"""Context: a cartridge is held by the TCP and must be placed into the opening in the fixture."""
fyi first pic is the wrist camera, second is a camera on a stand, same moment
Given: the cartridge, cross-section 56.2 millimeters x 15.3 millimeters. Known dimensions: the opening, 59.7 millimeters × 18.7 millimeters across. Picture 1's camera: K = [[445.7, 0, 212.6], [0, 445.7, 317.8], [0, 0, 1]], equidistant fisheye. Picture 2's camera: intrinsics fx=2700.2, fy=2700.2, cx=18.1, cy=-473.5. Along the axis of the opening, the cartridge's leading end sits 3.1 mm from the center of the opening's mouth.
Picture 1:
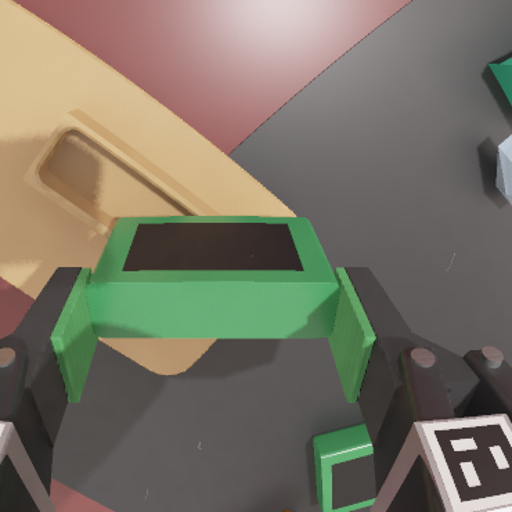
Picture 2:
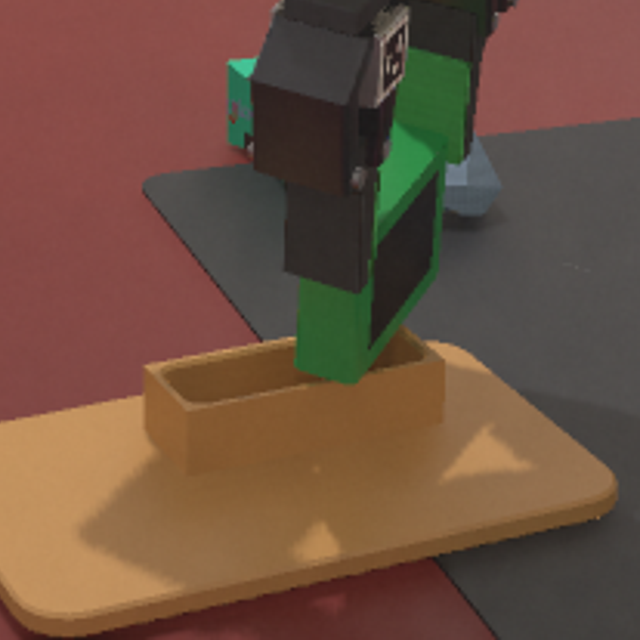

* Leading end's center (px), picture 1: (213, 239)
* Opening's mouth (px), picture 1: (133, 210)
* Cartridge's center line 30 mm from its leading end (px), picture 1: (213, 296)
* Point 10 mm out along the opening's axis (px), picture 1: (130, 221)
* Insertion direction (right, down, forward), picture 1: [-0.09, -0.51, 0.86]
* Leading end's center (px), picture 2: (368, 318)
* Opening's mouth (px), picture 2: (294, 362)
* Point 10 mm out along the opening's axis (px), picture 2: (294, 321)
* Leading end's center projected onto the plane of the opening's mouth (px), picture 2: (368, 330)
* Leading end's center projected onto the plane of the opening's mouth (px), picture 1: (212, 236)
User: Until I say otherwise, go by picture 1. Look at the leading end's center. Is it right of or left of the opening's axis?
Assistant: Right
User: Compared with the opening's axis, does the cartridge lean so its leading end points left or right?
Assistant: Right
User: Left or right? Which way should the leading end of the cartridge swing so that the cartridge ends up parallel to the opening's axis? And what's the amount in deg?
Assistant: Left, 5°
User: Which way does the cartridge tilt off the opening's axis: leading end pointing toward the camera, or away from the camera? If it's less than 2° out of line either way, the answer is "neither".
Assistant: Toward
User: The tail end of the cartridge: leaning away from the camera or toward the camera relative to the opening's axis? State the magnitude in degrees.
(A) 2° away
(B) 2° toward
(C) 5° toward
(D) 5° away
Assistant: D
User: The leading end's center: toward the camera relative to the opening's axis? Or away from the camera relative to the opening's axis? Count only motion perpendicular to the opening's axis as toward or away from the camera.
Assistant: Away
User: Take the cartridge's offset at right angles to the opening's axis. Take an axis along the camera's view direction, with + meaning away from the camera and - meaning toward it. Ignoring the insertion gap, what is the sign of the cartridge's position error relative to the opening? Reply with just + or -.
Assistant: +
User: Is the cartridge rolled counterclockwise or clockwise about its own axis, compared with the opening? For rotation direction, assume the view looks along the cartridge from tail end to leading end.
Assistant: Counterclockwise
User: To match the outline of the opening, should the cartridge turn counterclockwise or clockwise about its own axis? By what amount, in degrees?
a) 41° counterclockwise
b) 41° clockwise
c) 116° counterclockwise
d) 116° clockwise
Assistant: b
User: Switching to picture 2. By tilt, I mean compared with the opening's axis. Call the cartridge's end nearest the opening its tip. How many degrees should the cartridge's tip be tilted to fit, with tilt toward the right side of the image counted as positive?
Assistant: 3°
